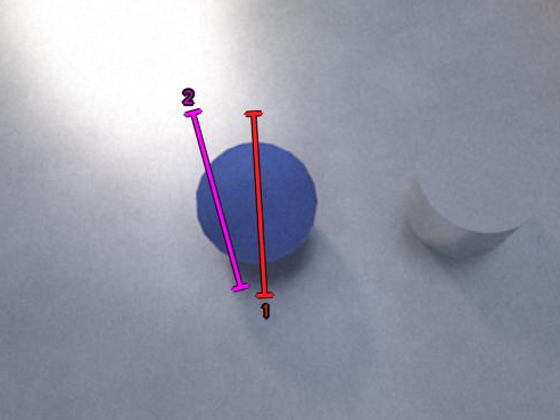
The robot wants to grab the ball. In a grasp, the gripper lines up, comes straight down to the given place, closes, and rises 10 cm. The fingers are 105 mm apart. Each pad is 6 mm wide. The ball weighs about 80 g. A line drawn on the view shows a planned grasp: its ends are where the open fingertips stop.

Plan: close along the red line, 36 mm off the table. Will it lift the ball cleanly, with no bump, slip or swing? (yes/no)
yes
